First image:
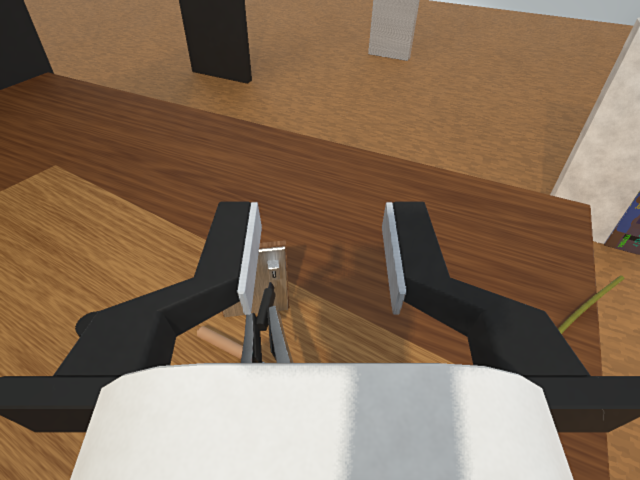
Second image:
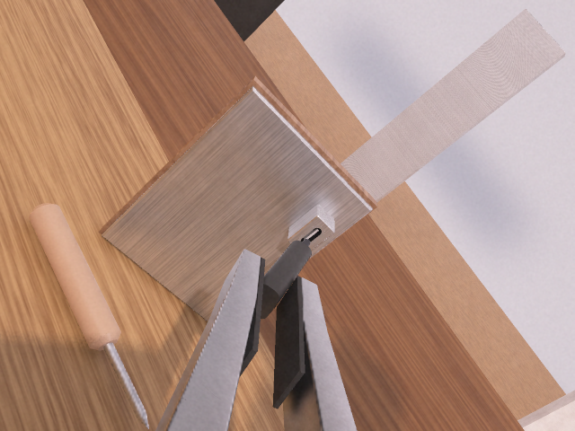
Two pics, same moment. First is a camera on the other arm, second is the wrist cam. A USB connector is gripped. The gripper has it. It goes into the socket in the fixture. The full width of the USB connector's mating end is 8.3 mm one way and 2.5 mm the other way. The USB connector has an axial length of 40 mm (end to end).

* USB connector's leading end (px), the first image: (271, 285)
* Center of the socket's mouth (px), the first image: (274, 274)
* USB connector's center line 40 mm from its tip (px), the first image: (261, 326)
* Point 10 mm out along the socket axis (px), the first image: (275, 283)
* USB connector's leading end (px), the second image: (302, 248)
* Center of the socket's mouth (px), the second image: (311, 236)
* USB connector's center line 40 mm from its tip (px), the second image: (262, 300)
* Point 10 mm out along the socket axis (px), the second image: (310, 251)
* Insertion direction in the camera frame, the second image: [0.06, -0.47, 0.88]
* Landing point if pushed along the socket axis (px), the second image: (303, 233)
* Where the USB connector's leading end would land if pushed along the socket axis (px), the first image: (270, 275)
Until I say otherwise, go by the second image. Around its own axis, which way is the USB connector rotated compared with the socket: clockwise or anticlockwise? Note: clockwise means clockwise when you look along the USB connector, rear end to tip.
Anticlockwise
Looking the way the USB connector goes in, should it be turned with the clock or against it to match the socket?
With it
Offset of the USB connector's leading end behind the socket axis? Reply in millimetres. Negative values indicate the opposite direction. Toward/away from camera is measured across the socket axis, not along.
-1
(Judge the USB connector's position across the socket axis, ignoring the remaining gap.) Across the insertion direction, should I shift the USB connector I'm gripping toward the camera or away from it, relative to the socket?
I should shift it away from the camera.
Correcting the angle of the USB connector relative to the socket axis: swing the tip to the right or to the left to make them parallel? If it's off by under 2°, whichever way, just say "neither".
Left
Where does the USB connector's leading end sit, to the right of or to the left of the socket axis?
Left
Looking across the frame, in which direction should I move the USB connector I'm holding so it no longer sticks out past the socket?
To the right.
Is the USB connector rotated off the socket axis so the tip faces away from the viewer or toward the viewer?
Away
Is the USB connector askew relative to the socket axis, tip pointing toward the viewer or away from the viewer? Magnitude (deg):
Away, 9°
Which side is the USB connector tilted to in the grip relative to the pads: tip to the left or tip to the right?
Right
